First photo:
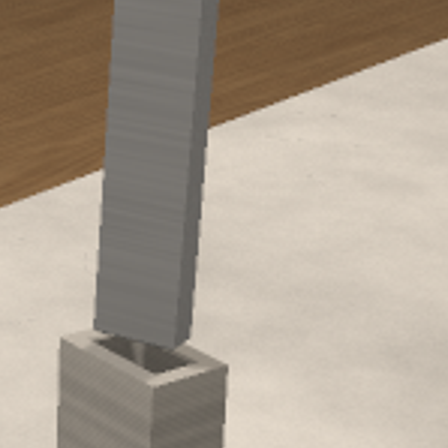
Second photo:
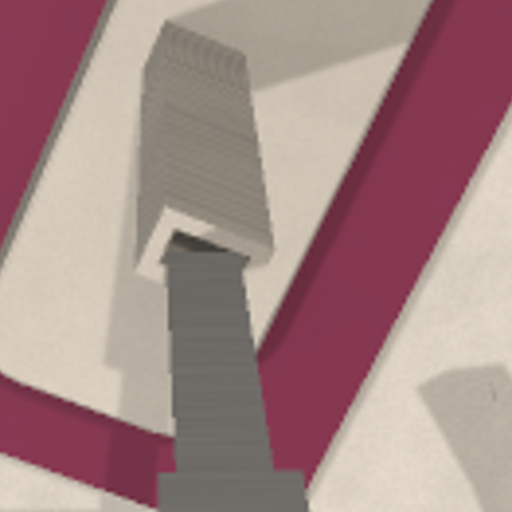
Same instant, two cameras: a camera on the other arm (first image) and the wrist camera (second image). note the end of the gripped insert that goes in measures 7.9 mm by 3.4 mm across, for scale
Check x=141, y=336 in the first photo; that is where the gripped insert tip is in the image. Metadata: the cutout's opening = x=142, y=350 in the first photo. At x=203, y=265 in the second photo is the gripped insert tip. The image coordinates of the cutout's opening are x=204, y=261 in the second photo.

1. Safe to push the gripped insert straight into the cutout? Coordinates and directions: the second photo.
No. Roll the gripped insert 24° clockwise, as seen from its back end. Then push it straight in.
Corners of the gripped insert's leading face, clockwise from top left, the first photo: x=93, y=331, x=110, y=320, x=190, y=340, x=173, y=352
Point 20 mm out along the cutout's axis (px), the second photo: x=209, y=351
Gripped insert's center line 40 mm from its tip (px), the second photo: x=222, y=461
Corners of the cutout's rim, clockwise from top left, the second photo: x=175, y=230, x=249, y=259, x=233, y=292, x=159, y=263
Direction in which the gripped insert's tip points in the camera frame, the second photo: [-0.03, -0.31, 0.95]
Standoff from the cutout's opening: 1.3 mm
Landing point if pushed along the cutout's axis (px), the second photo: x=202, y=260
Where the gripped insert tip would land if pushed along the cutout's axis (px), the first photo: x=141, y=349
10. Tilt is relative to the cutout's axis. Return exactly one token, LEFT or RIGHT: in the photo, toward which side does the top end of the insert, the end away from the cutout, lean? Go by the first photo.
RIGHT
